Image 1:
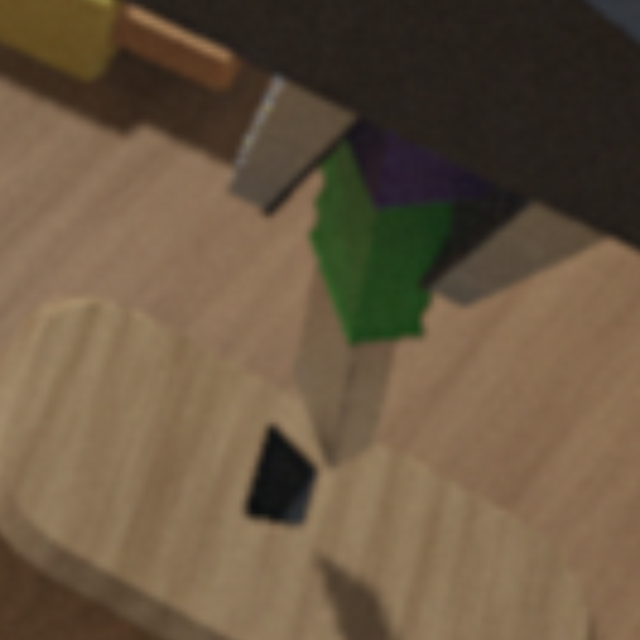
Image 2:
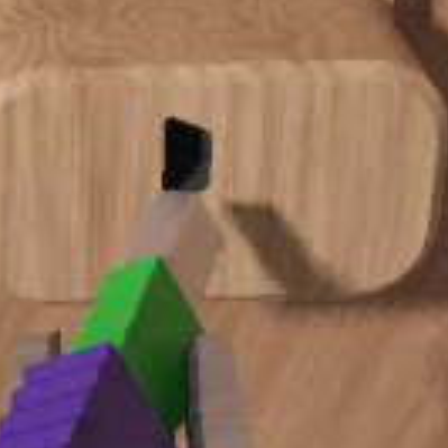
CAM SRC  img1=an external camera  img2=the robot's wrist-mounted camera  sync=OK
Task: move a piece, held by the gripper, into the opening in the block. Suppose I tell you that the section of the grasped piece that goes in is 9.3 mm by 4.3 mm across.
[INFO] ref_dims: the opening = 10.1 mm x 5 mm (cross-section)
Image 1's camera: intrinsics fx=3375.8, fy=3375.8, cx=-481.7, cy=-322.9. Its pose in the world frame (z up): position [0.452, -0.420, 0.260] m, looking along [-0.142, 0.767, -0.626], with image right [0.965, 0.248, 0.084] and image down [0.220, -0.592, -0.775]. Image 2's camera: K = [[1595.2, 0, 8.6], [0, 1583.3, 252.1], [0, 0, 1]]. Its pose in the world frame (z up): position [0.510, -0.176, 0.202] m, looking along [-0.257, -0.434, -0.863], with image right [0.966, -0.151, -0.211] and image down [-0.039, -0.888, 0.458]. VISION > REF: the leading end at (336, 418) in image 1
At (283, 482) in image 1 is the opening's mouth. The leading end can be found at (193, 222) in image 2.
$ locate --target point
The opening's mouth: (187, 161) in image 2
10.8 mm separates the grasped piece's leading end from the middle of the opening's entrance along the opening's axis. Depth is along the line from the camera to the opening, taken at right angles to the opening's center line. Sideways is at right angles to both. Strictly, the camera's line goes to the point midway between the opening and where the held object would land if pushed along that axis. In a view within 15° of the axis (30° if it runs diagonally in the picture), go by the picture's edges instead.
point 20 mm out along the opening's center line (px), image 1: (403, 338)
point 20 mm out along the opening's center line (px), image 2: (212, 250)
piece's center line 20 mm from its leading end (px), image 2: (147, 335)
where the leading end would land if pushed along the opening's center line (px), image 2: (181, 175)
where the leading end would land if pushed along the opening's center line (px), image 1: (272, 494)
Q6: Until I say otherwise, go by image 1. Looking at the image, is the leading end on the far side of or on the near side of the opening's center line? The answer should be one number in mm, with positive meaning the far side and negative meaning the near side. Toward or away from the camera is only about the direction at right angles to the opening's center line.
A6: -2
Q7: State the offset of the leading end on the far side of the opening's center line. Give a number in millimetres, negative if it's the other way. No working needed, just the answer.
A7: -2
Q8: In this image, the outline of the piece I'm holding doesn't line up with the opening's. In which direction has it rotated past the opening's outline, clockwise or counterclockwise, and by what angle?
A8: Counterclockwise, 29°.
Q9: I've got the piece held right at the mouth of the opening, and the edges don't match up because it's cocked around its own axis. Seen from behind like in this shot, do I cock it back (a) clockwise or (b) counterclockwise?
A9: a
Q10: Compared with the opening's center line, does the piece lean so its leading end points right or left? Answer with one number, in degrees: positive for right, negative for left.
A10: +16
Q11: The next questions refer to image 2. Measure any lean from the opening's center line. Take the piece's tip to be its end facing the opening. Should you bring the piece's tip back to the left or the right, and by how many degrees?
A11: The left, 19°
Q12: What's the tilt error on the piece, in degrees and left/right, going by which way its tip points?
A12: 19° right
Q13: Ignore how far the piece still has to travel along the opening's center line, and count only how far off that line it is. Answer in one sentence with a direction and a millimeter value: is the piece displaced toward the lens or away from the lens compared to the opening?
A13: It is displaced 1 mm away from the lens.
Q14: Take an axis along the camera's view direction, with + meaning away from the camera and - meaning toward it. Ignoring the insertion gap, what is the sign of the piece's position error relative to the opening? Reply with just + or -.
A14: +
